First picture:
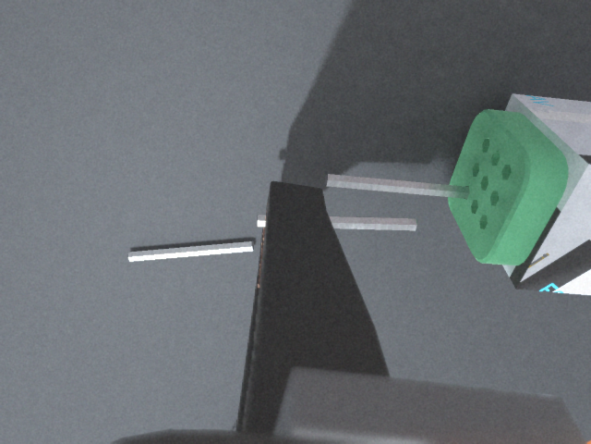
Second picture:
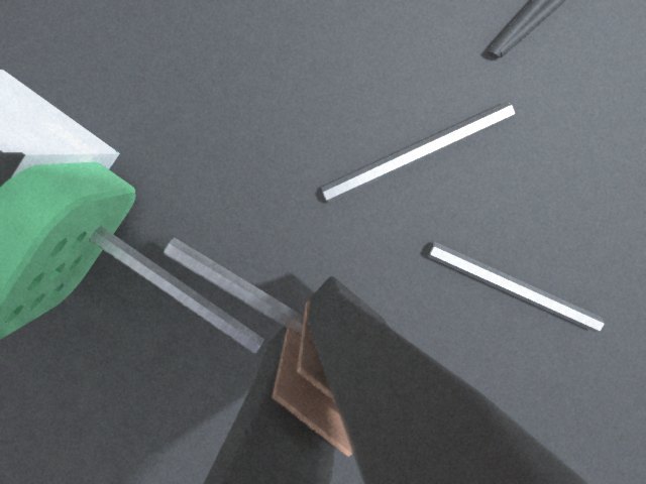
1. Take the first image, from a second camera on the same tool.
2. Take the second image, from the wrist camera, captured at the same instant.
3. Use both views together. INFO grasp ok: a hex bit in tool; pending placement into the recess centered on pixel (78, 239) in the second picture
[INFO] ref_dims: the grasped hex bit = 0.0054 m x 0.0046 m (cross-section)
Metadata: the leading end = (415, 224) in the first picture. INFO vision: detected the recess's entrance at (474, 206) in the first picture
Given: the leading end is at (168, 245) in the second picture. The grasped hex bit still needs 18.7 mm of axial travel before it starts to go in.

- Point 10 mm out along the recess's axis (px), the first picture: (448, 204)
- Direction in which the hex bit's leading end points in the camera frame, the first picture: [1.00, 0.03, 0.01]
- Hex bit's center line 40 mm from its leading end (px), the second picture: (298, 324)
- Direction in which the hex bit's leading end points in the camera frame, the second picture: [-0.84, -0.53, -0.10]
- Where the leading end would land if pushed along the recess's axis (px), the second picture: (106, 202)
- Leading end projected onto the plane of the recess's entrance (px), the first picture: (462, 228)

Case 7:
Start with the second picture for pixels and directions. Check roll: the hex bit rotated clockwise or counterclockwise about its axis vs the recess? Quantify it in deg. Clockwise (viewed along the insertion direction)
Counterclockwise, 2.4°

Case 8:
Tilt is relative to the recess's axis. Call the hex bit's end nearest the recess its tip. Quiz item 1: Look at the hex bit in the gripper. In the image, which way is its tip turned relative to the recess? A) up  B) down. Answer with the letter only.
B

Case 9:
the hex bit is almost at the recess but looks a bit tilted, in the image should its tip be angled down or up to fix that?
its tip should be angled up.

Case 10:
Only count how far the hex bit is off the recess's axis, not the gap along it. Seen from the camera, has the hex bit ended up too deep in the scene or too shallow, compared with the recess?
Too shallow

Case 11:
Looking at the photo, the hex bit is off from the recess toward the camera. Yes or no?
Yes

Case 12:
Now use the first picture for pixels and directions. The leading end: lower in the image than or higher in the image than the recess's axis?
Lower

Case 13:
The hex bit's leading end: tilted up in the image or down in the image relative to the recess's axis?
Up

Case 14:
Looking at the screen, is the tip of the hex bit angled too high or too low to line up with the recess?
Too high
